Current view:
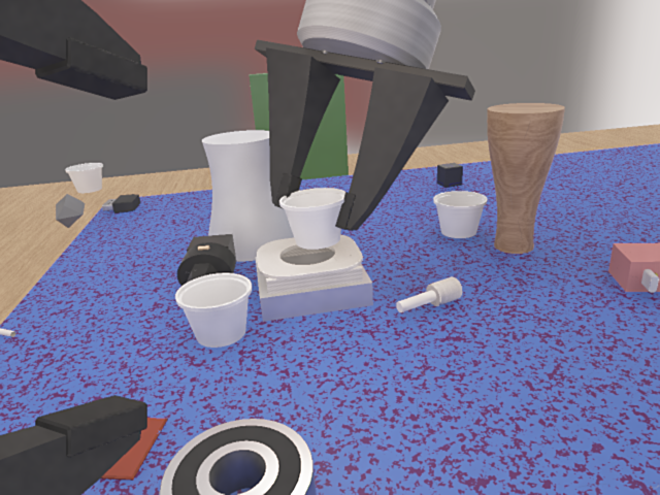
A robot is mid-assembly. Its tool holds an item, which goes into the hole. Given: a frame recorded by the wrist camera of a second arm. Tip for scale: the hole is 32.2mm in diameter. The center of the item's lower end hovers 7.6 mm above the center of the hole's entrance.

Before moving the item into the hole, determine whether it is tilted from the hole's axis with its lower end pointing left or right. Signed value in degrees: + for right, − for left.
2
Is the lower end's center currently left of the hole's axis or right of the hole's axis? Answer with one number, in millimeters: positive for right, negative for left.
7
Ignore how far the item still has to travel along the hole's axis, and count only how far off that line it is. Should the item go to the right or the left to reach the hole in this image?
The left
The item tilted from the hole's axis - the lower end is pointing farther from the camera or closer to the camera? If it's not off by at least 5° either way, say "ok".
ok
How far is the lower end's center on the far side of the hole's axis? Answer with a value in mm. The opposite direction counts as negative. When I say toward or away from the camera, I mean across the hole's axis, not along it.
-1
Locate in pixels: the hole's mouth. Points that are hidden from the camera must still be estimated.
(307, 253)
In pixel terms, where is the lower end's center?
(318, 240)
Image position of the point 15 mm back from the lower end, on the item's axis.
(315, 215)
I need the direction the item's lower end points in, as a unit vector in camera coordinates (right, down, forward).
[0.10, 0.92, 0.37]
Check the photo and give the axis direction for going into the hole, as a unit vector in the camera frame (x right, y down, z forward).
[0.06, 0.92, 0.39]
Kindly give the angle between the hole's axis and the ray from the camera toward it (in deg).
67
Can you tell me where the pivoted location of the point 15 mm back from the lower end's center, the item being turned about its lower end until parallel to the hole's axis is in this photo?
(316, 215)
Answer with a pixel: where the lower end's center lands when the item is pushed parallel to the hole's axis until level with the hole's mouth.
(319, 252)
